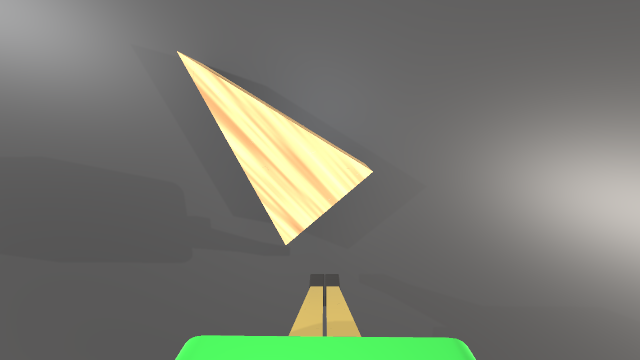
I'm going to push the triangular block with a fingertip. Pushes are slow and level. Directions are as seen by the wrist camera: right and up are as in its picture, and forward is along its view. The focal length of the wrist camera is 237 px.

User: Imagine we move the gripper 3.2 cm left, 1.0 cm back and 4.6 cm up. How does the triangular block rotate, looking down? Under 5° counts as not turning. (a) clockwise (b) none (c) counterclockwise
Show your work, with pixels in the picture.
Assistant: The push goes from [324, 278] to [273, 212].
In the picture, it goes mostly up.
The center of mass is at [285, 158].
The push's line passes left of the center of mass.
Pushing up, left of the center of mass, turns it clockwise.
Answer: a

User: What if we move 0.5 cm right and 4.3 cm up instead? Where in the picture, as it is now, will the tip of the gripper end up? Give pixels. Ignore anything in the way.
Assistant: [331, 214]

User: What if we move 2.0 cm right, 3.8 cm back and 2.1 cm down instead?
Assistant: [364, 350]

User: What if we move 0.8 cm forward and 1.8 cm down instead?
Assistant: [324, 300]
